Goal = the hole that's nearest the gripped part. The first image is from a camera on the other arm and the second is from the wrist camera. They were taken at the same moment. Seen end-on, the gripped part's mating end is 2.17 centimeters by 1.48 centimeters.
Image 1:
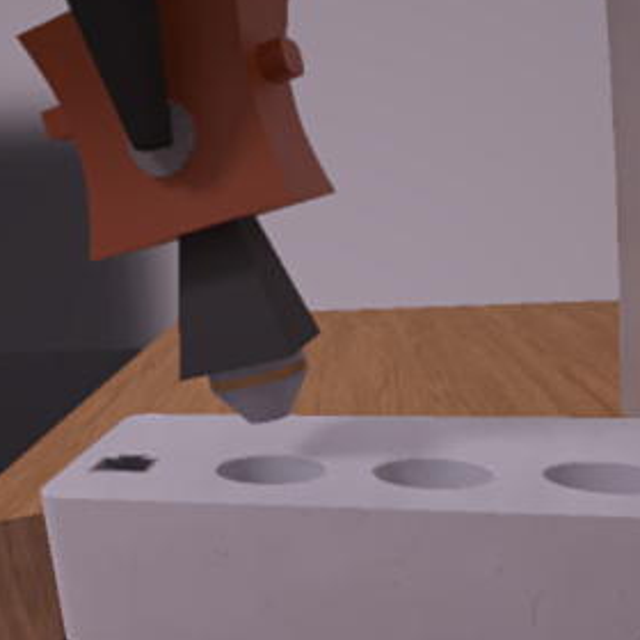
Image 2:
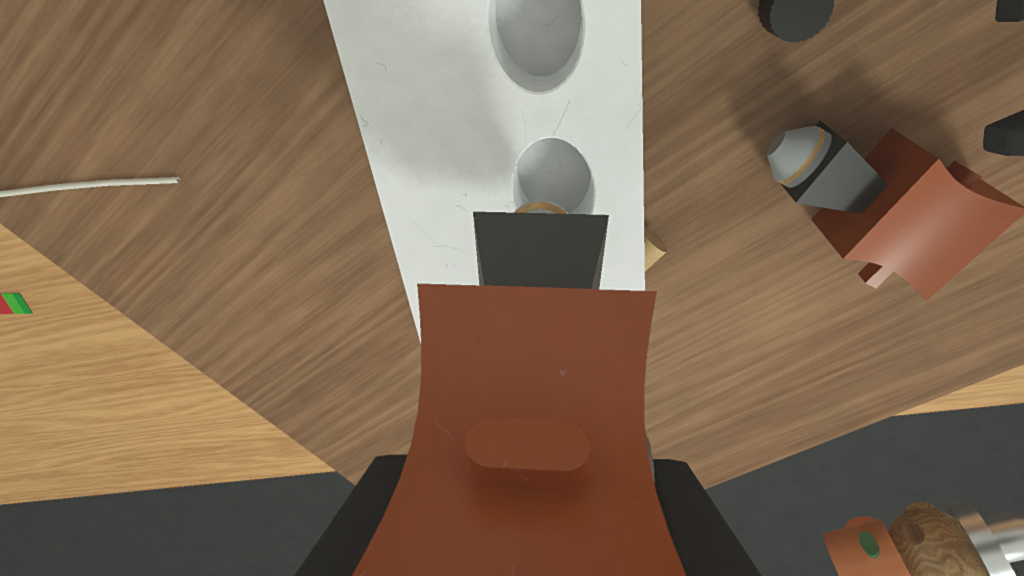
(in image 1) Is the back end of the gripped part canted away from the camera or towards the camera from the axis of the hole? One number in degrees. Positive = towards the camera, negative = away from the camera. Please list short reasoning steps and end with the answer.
If it were straight, the gripped part would be seen about 73° from end-on
It's seen about 77° from end-on
Its back end leans 77 - 73 = 4° away from the camera, so its tip points towards the camera
=> -4
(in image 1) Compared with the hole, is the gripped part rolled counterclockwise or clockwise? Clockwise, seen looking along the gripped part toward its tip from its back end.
Clockwise
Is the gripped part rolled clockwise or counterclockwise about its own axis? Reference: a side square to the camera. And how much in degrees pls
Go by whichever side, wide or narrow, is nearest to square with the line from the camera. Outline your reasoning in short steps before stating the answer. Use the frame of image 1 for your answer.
Across its tip, its midline runs from [250, 421] to [289, 414]
Square to the camera, that would run from [249, 424] to [290, 412]
So it's rolled about 22° clockwise
=> 22° clockwise
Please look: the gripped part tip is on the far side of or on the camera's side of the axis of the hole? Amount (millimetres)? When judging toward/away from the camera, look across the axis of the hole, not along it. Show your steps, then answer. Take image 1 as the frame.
Image 1: tip at [269, 418], hole at [272, 468]
Image 2: tip at [541, 217], hole at [553, 193]
Let g be the gap along the axis, d the offset away from image 1's camera, and s the offset to the right in image 1
s ≈ -0.1 mm
In image 1 it looks 10.8 mm out along the axis: 0.93 g + 0.36 d = 10.8
In image 2 it looks -2.2 mm across the axis (right is positive): -0.95 d - 0.32 s = -2.2
Solving: g = 10.7 mm, d = 2.3 mm
=> 2.3 mm to the far side
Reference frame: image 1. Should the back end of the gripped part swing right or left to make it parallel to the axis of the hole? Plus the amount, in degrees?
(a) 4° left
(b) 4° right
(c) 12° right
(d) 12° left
c
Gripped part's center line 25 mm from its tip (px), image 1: [238, 303]
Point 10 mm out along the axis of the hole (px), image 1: [270, 424]
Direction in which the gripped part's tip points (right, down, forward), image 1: [0.26, 0.91, 0.32]
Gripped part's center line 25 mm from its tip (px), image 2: [537, 307]
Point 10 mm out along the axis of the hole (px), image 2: [552, 212]
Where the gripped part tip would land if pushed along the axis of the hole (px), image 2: [543, 196]
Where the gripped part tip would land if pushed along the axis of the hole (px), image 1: [271, 464]
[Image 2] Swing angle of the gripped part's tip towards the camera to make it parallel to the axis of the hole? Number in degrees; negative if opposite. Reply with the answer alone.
-13
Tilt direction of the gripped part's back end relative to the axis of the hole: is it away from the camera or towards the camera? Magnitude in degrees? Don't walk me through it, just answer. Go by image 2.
13° away
